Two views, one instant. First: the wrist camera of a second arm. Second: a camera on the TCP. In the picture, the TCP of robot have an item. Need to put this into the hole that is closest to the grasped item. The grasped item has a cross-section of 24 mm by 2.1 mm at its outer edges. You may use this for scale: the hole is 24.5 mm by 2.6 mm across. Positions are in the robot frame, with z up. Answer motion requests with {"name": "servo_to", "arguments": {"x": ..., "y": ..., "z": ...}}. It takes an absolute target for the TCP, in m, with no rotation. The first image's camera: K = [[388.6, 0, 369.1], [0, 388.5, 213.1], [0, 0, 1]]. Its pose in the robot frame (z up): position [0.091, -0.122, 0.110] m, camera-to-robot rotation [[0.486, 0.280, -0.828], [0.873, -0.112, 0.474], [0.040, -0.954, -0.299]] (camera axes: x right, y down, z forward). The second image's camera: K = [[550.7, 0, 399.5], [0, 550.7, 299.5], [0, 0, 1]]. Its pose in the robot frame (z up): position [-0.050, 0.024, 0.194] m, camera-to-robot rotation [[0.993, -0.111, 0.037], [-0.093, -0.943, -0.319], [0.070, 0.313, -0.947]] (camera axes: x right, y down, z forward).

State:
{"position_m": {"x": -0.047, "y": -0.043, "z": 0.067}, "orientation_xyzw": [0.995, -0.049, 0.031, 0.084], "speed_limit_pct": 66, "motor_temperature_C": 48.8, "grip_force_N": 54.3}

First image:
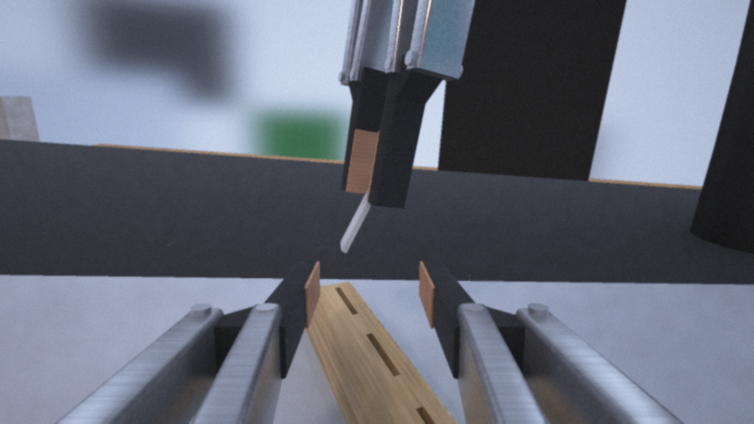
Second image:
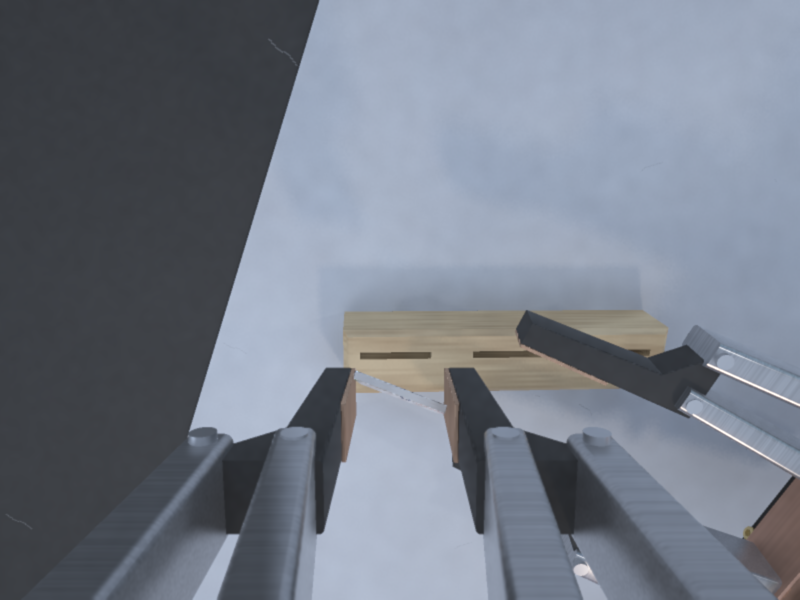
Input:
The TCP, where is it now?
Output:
{"x": -0.047, "y": -0.043, "z": 0.067}

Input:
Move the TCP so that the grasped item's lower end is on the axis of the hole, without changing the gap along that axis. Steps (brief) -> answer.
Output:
Now at {"x": -0.047, "y": -0.043, "z": 0.067}
Move by {"x": 0.001, "y": 0.002, "z": 0.000}
x: -0.047 + 0.001 = -0.046
y: -0.043 + 0.002 = -0.041
z: 0.067 + 0.000 = 0.067
So: {"name": "servo_to", "arguments": {"x": -0.046, "y": -0.041, "z": 0.067}}
